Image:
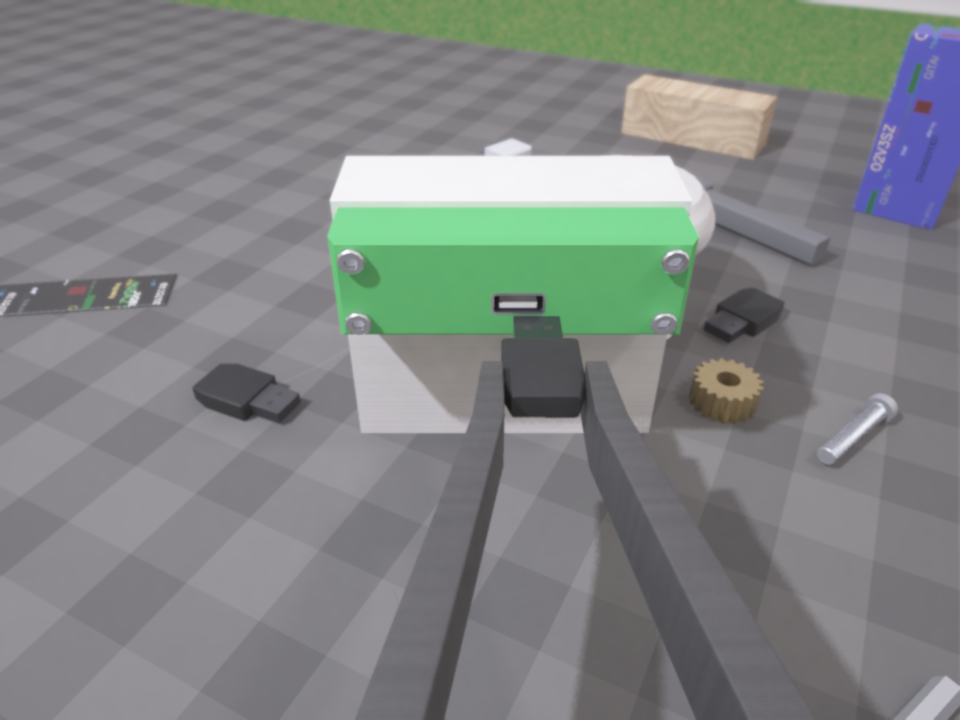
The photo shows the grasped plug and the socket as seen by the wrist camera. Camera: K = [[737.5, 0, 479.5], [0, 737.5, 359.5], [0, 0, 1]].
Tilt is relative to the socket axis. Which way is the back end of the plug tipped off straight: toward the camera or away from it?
The back end is tipped toward the camera.
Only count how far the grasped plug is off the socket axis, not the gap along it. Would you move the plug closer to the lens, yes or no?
Yes
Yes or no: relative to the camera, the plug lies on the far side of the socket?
Yes
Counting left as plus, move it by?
4 mm
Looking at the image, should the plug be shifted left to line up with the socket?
Yes
